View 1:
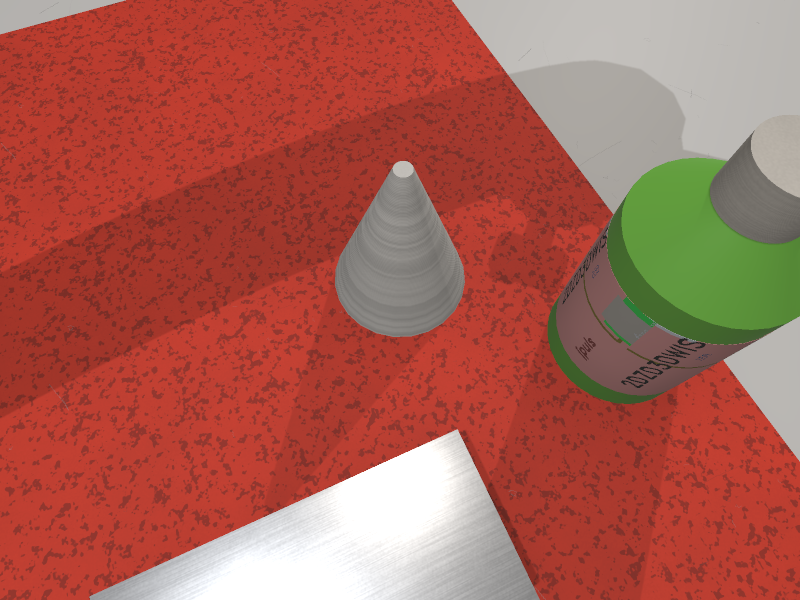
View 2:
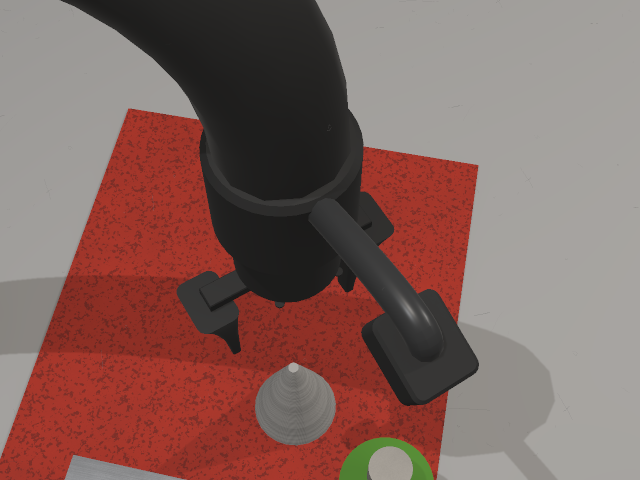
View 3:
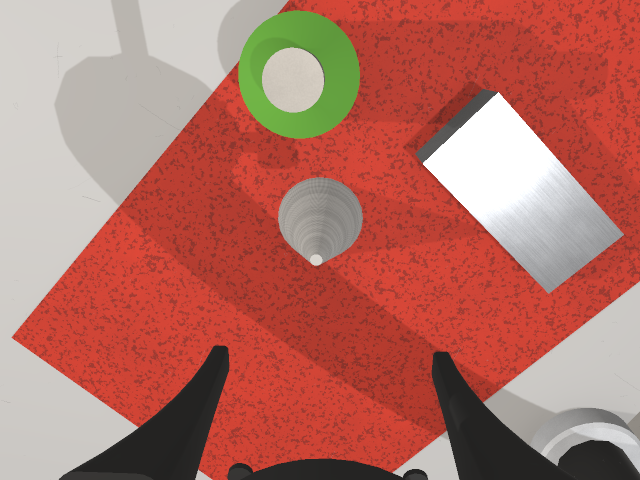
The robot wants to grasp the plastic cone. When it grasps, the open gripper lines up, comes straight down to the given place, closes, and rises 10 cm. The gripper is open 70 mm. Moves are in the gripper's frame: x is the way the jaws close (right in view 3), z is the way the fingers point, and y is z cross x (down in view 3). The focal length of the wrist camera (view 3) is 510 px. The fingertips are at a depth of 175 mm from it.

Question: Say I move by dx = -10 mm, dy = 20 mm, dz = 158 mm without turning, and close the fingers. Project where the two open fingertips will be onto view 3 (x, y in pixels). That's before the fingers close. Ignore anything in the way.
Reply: [263, 247] and [371, 249]

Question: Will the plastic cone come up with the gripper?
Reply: Yes.
